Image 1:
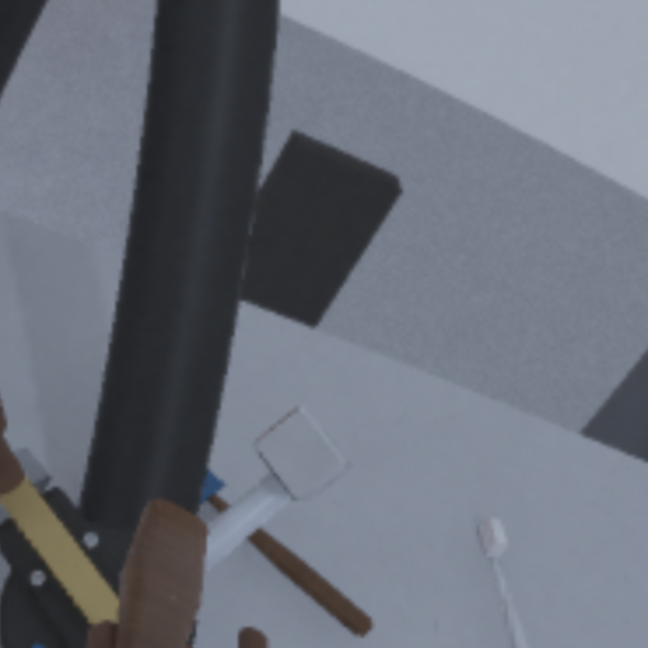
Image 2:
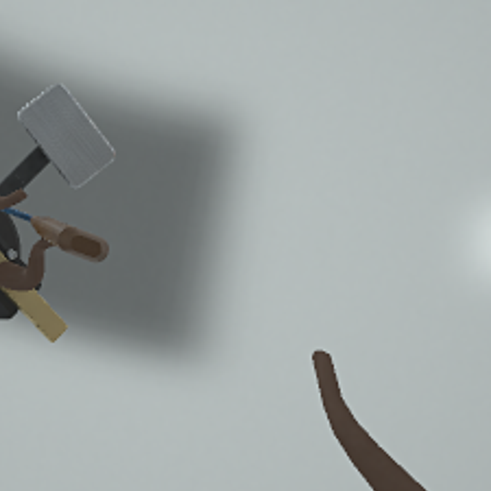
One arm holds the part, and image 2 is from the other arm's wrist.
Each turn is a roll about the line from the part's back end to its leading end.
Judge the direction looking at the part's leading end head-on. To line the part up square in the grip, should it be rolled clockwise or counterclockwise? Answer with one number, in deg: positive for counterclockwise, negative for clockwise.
-27.4

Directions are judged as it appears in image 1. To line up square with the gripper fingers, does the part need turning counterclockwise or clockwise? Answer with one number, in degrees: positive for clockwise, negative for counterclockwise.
-27.4

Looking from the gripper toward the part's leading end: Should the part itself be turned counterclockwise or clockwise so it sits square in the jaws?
counterclockwise
